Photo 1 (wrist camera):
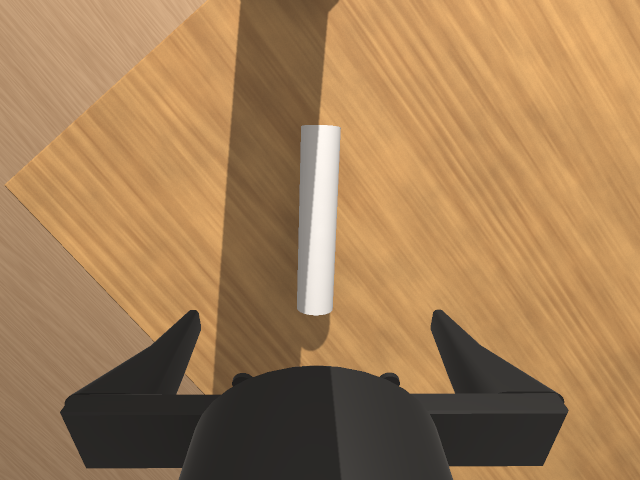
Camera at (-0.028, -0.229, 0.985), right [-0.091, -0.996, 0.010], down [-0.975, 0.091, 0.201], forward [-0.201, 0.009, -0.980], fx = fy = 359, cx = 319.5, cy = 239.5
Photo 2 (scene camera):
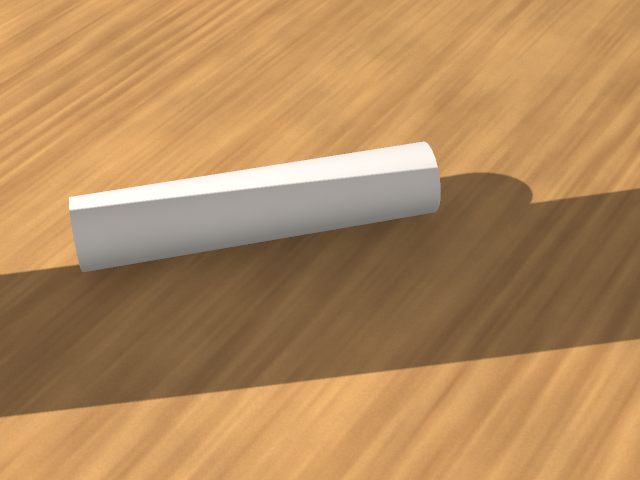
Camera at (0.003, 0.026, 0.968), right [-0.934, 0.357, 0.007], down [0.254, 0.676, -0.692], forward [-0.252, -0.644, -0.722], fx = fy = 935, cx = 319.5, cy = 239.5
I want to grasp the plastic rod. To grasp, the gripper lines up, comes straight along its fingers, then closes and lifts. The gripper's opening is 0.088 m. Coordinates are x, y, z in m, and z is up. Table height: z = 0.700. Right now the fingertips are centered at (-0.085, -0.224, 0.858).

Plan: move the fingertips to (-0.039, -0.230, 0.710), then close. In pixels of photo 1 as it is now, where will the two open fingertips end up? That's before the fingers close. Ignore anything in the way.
(261, 181) and (377, 181)

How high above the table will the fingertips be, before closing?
0.010 m

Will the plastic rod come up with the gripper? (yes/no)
yes

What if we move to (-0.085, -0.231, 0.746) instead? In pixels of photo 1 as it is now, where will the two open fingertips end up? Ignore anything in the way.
(262, 250) and (390, 250)

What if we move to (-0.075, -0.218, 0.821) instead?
(209, 270) and (394, 270)

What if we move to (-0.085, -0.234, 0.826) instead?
(243, 289) and (432, 289)

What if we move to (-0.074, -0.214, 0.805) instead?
(211, 259) and (381, 259)

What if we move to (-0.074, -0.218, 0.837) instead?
(198, 276) and (402, 276)
